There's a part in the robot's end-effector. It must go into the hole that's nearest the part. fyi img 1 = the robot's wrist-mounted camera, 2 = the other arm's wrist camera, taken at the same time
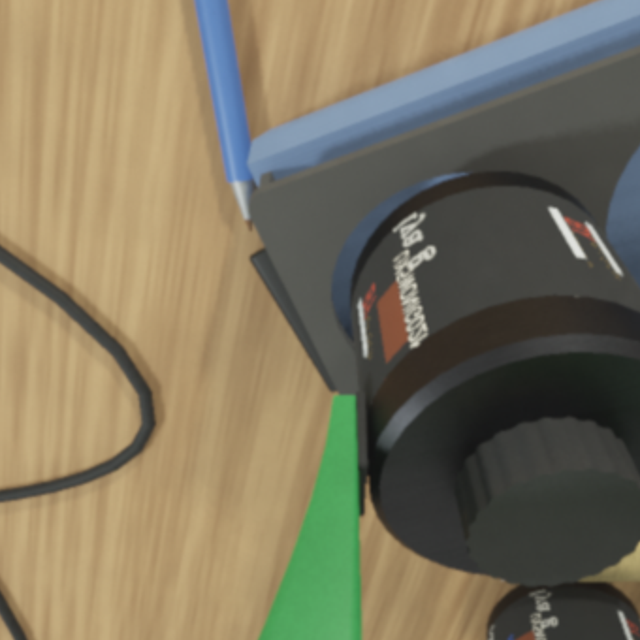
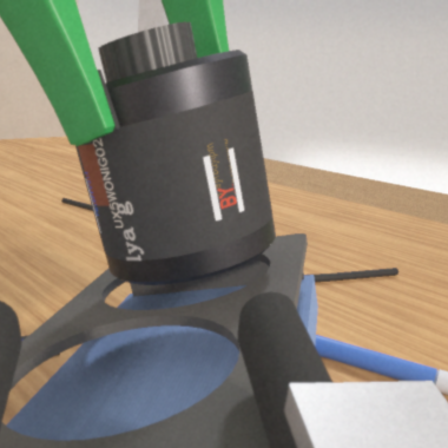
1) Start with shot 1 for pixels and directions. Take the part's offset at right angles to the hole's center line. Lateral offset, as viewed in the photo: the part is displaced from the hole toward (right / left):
Right

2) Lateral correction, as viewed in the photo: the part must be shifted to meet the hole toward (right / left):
Left

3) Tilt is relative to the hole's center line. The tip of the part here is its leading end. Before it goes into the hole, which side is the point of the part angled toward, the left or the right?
It's angled toward the left.

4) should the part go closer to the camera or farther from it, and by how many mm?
farther from the camera, 7 mm

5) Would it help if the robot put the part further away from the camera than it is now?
Yes

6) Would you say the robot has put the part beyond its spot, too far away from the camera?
No
